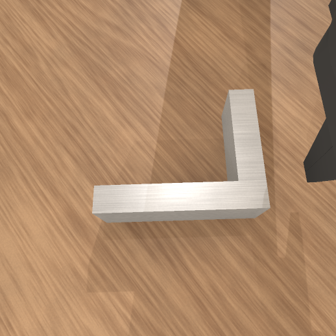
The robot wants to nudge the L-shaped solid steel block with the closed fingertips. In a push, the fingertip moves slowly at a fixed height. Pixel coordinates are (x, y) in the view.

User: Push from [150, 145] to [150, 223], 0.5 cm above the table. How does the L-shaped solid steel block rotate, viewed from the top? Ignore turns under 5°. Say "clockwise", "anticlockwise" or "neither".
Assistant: anticlockwise

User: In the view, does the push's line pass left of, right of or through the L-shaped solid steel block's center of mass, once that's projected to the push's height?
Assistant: Left of it

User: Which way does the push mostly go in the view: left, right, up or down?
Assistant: down
